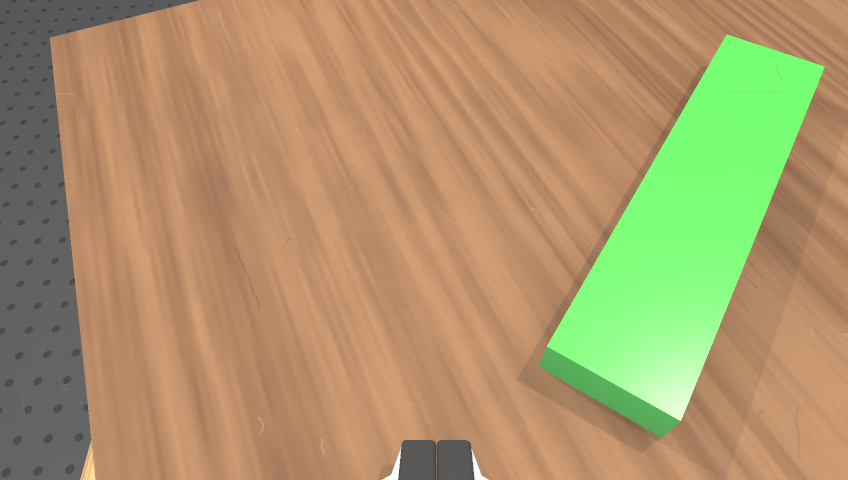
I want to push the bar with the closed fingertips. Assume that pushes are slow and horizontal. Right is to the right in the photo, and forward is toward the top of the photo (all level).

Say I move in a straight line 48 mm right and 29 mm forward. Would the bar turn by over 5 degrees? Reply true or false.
false
